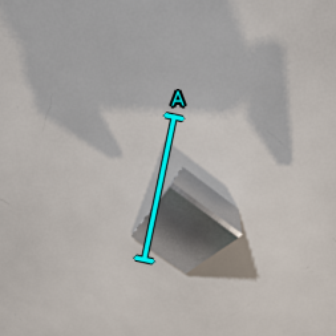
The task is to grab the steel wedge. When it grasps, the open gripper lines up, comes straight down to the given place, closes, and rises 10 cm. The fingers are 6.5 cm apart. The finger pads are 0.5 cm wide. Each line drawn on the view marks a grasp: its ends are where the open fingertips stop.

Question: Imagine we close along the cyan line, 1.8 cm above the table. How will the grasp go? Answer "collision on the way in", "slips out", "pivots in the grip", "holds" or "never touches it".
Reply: slips out
